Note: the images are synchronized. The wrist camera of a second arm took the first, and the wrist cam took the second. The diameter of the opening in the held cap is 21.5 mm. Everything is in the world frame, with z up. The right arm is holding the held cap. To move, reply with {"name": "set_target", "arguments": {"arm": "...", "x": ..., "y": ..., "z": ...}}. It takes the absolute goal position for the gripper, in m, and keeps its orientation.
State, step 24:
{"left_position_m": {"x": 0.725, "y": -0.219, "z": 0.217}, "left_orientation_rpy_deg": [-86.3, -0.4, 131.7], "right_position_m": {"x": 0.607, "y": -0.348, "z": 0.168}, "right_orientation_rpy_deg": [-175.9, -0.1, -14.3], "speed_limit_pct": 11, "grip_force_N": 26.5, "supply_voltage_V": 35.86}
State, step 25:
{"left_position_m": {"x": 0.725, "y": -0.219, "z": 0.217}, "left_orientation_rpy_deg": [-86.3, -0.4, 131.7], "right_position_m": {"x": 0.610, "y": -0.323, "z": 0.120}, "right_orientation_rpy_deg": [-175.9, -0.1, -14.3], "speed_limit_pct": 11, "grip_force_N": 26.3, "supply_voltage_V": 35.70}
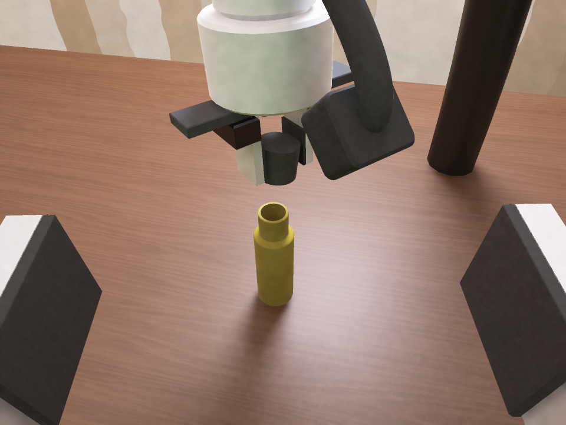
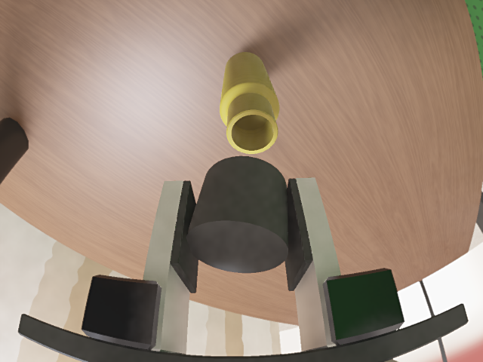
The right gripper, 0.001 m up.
{"name": "set_target", "arguments": {"arm": "right", "x": 0.610, "y": -0.323, "z": 0.121}}
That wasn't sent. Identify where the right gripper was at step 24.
{"x": 0.607, "y": -0.348, "z": 0.168}
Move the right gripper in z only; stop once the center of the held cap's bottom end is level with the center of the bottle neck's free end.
{"name": "set_target", "arguments": {"arm": "right", "x": 0.610, "y": -0.323, "z": 0.092}}
